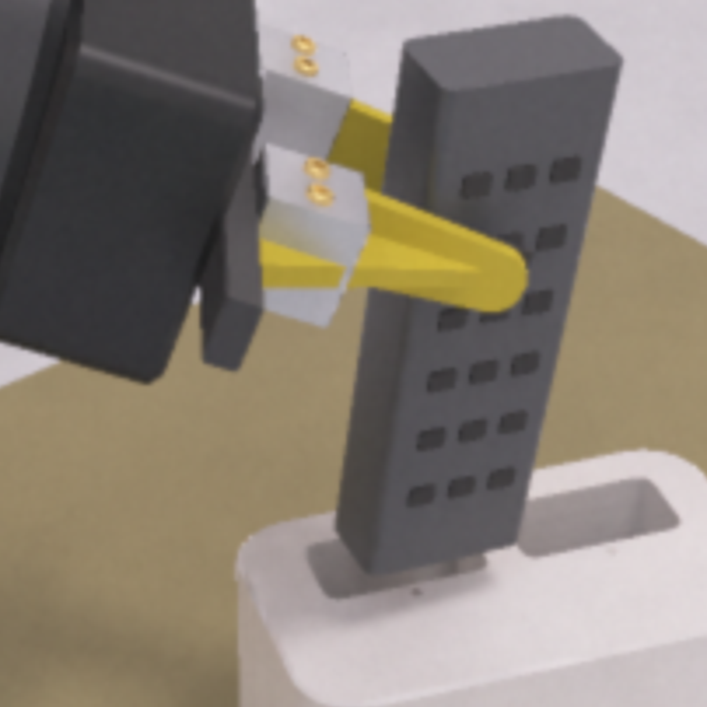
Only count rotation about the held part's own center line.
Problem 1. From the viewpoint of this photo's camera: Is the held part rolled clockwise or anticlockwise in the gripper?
Anticlockwise
